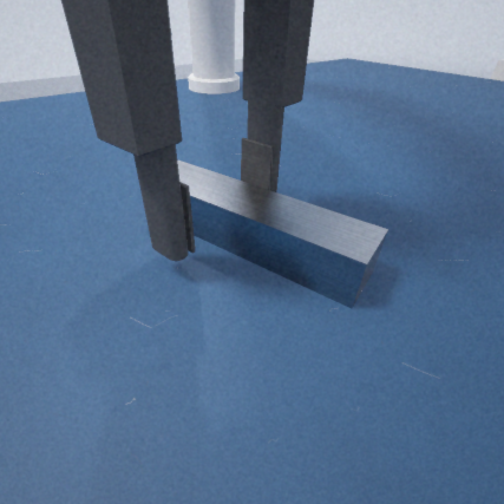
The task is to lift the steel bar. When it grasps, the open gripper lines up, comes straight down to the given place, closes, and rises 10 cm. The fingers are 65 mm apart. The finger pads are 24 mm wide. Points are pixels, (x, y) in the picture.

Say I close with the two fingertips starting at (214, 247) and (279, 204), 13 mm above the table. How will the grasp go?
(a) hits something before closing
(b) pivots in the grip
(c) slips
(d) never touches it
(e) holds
e
